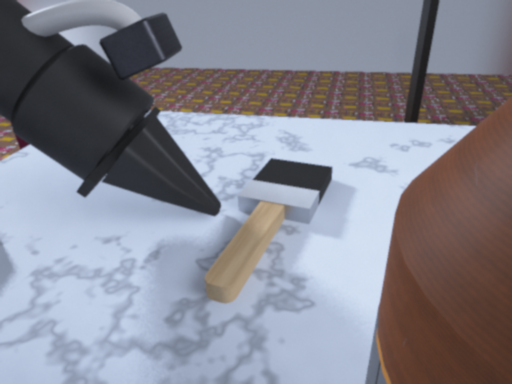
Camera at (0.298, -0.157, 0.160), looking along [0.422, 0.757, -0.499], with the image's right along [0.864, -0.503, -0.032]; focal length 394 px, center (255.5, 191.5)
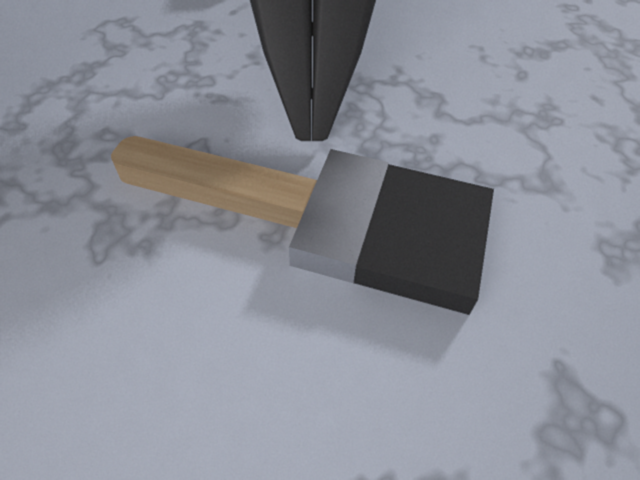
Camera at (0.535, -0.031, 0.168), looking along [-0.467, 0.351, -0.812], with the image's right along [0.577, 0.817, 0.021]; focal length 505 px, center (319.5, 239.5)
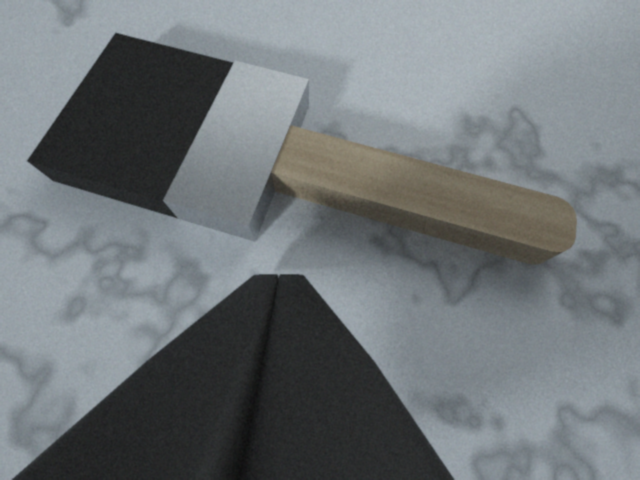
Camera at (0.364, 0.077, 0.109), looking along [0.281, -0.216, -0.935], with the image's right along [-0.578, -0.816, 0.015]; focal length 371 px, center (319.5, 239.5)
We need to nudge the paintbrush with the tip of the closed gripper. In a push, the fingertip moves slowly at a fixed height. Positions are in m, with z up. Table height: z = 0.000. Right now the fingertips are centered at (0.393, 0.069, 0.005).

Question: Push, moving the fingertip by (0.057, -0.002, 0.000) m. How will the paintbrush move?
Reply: It slides, and turns clockwise by about 20° (seen from above).

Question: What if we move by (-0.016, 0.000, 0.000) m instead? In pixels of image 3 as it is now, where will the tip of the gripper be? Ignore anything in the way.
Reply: (311, 326)

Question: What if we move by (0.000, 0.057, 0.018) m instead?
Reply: (41, 409)
